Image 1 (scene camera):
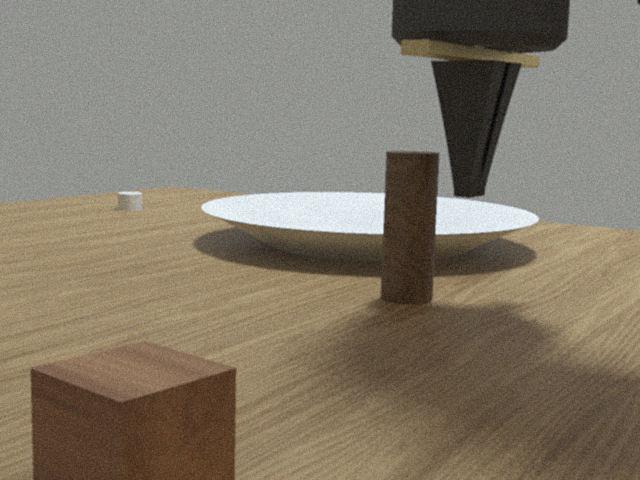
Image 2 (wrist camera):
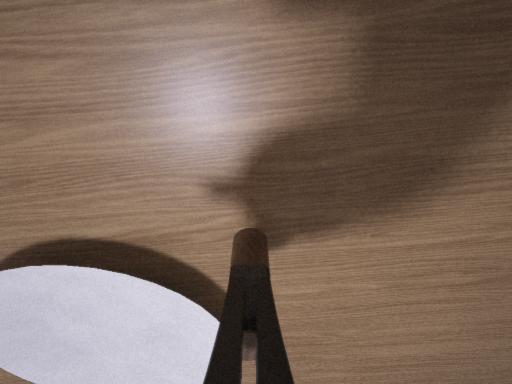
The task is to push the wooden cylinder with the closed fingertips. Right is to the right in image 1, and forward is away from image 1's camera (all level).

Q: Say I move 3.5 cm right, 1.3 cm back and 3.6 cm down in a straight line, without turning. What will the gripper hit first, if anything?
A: Nothing
